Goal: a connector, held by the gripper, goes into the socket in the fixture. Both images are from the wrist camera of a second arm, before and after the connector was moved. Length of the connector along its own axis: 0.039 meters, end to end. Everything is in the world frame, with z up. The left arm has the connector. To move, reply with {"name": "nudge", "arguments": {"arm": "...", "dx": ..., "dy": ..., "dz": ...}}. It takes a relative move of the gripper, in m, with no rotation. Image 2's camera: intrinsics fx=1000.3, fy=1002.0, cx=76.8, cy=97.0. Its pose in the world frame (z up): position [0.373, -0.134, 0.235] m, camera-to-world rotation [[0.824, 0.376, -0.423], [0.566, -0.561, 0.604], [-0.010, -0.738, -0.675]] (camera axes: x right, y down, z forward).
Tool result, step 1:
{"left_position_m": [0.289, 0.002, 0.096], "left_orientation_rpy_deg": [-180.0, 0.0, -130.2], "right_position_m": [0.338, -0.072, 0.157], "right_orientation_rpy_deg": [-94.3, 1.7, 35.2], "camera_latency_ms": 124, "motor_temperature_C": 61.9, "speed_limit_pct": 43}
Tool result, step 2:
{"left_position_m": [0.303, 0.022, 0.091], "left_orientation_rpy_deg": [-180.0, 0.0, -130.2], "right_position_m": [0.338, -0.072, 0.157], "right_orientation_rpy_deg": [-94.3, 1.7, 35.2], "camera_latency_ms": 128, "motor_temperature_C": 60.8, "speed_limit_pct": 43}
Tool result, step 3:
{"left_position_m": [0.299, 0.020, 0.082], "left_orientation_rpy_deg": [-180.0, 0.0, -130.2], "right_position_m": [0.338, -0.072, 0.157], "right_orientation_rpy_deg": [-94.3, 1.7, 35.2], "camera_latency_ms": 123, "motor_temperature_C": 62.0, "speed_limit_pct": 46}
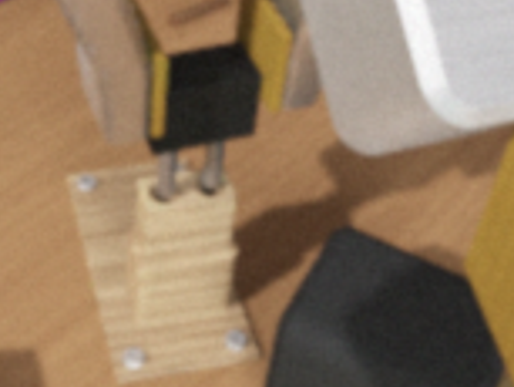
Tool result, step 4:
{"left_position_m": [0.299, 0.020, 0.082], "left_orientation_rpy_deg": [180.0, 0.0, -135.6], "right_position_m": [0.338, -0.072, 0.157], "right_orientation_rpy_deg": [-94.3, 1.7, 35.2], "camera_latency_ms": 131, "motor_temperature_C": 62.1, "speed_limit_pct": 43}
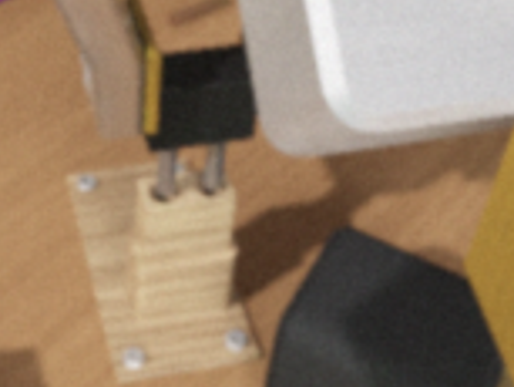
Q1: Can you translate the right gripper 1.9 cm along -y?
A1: {"name": "nudge", "arguments": {"arm": "right", "dx": 0.000, "dy": -0.019, "dz": 0.000}}
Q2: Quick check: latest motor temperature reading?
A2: 62.1 C
